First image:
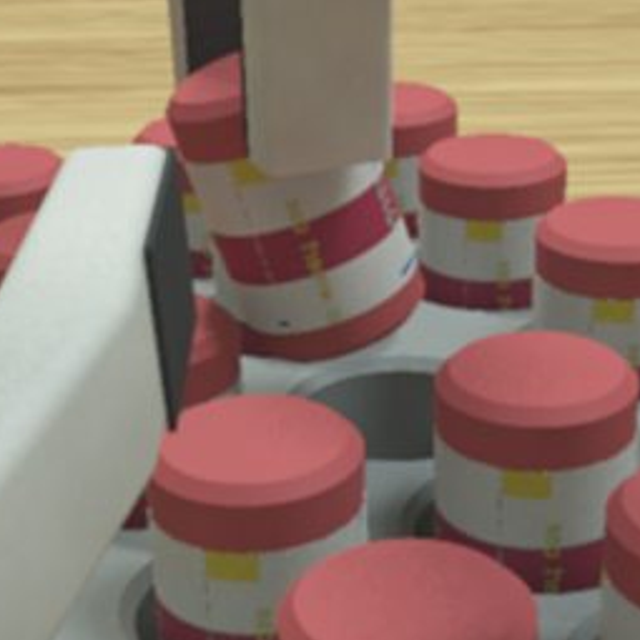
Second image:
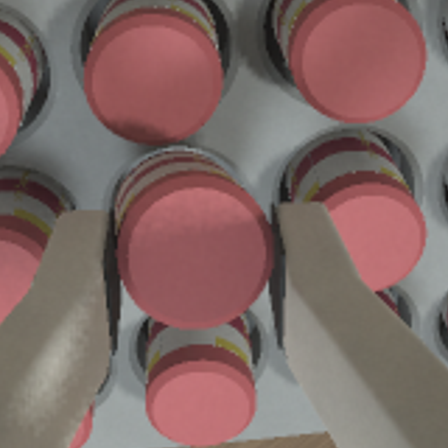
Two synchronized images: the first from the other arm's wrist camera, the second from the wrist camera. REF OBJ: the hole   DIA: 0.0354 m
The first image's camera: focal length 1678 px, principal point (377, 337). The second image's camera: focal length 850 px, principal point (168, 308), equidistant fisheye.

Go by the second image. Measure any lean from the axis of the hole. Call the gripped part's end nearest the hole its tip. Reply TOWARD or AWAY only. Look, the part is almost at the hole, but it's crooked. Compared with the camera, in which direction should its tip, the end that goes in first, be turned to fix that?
TOWARD
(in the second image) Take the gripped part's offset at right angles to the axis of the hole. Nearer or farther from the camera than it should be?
nearer
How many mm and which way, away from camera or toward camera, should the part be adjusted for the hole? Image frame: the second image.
9 mm away from the camera.
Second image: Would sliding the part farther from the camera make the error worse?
No
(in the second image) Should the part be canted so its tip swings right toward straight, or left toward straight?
Right
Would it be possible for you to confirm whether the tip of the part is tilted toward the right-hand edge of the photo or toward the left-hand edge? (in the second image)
It is tilted toward the left-hand edge.
